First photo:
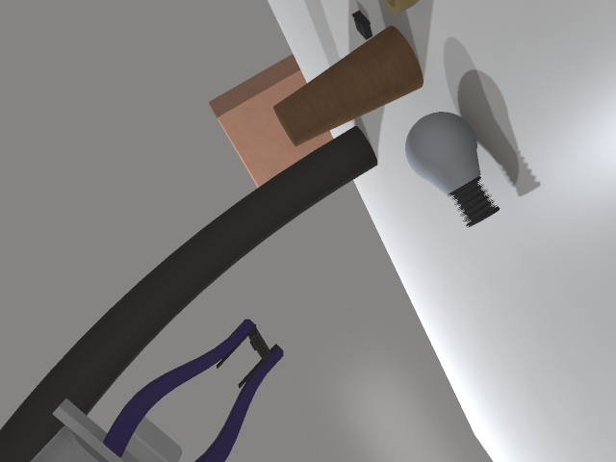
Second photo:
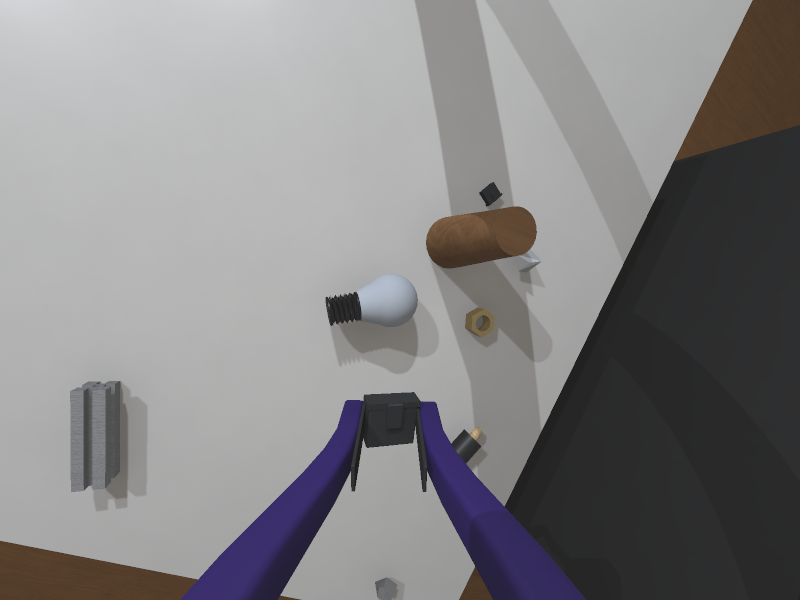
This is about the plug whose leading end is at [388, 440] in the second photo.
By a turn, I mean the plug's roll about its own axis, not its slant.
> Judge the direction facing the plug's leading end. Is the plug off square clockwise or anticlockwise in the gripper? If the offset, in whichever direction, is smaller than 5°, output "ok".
clockwise

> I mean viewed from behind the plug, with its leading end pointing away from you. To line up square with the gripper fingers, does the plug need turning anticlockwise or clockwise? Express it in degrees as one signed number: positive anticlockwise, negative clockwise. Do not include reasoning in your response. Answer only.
-16

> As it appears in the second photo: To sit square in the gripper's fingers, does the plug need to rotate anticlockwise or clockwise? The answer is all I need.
clockwise

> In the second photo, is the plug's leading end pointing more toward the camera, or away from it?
away

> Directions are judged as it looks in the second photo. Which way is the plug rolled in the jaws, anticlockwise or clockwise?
anticlockwise
